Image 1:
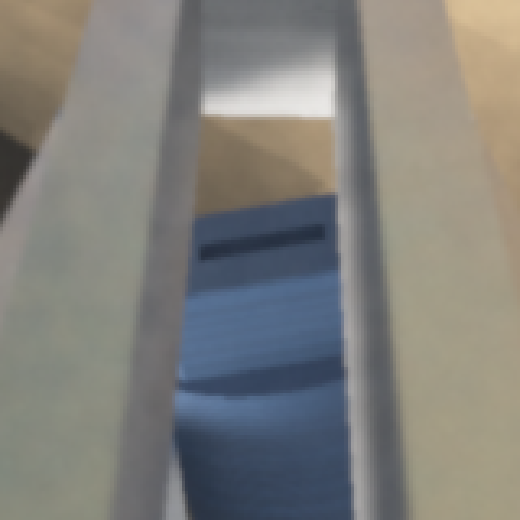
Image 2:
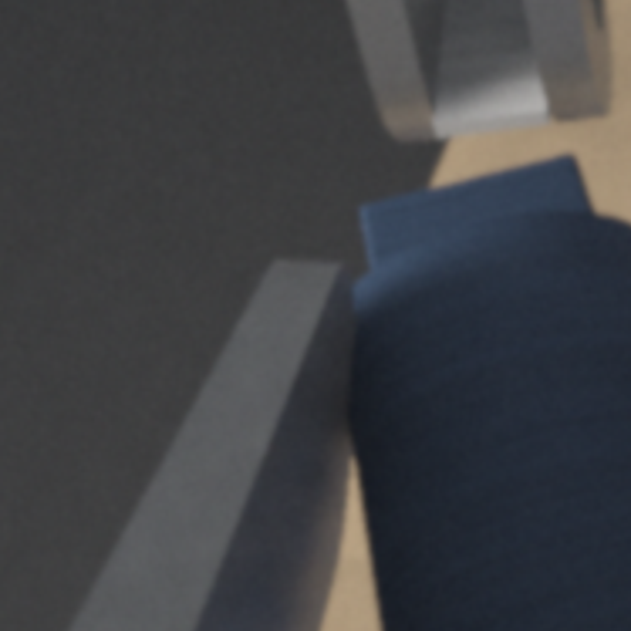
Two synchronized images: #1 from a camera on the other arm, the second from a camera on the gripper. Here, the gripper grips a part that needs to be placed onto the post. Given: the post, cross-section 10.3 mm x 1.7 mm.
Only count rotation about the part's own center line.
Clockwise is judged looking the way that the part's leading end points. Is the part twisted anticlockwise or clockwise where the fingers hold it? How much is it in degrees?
11 deg anticlockwise

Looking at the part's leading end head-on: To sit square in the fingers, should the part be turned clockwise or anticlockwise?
Anticlockwise

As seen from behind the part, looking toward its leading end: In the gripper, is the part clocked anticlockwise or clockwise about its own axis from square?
Anticlockwise

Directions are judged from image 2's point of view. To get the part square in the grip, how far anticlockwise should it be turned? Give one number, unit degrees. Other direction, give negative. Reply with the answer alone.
-11
